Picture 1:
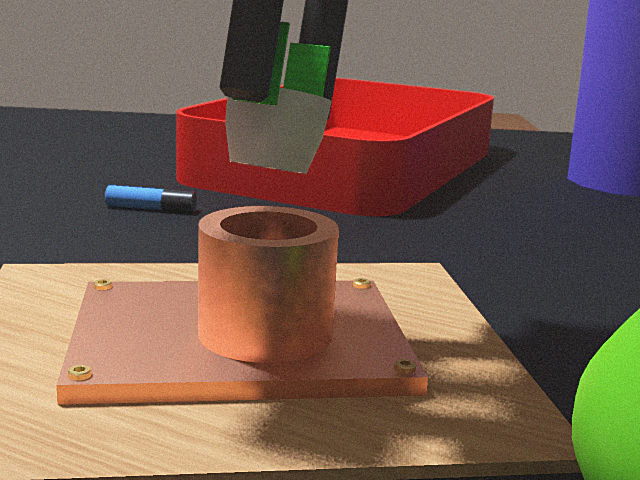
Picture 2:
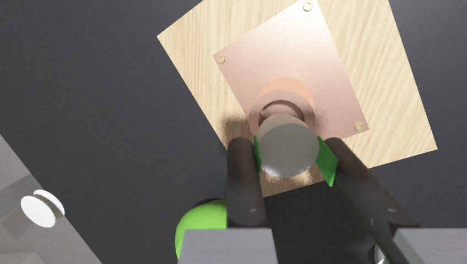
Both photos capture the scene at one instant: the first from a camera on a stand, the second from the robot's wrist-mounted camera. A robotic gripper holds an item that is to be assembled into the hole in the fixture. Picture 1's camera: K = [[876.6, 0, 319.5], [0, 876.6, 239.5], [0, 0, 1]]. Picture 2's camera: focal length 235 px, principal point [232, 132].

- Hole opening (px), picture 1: [269, 224]
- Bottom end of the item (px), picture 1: [268, 167]
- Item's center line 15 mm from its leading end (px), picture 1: [276, 117]
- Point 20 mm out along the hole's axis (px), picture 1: [271, 160]
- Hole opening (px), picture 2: [280, 121]
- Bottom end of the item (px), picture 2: [279, 131]
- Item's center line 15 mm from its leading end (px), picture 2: [284, 144]
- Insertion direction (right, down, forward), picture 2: [0.26, -0.42, 0.87]
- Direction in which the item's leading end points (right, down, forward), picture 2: [-0.01, -0.45, 0.90]
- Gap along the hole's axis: 17.6 mm
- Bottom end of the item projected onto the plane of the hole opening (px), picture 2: [281, 120]
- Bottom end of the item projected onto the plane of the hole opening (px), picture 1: [266, 224]
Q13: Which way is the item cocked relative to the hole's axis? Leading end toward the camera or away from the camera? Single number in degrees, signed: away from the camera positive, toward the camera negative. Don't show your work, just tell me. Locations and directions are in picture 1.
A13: -14
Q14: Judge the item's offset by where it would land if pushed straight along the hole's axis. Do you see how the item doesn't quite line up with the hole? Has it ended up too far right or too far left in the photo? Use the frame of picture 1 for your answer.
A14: It's ended up too far left.
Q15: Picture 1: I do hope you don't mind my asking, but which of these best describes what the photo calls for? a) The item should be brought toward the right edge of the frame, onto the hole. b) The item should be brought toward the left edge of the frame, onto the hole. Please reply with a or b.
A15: a
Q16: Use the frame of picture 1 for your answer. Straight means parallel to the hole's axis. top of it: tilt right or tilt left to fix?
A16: left
